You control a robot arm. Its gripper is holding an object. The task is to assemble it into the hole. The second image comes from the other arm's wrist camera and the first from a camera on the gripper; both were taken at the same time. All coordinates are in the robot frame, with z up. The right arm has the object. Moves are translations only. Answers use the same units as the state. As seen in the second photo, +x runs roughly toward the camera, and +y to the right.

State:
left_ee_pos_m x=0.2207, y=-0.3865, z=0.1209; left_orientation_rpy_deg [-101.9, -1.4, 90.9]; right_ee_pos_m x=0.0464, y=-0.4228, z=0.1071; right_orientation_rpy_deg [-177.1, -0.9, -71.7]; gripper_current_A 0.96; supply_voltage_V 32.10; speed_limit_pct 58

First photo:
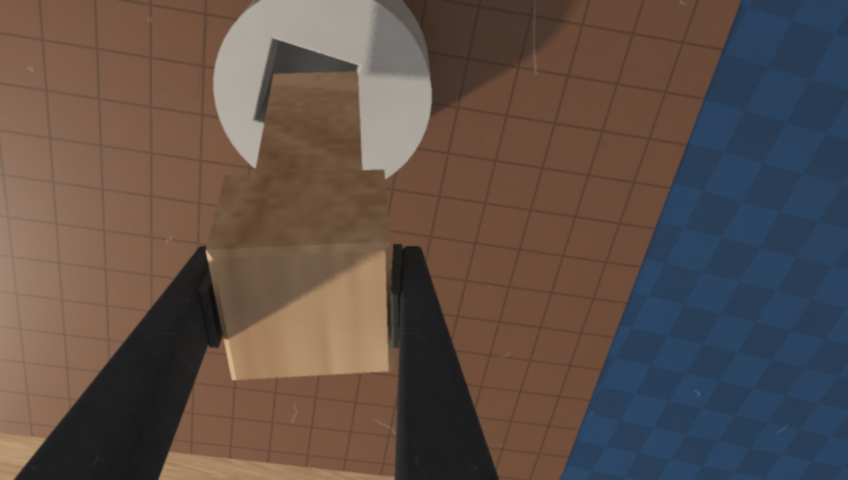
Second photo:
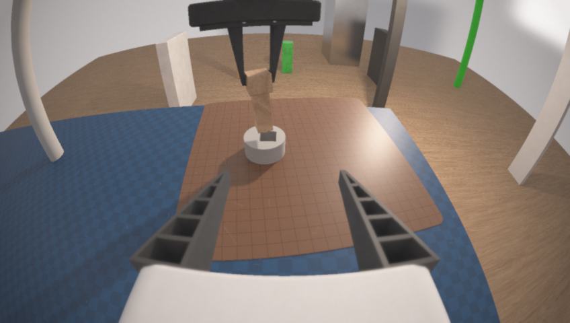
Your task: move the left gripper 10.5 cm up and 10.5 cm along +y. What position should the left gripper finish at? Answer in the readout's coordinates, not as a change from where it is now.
x=0.2207, y=-0.2815, z=0.2259
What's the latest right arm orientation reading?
[-177.1, -0.9, -71.7]
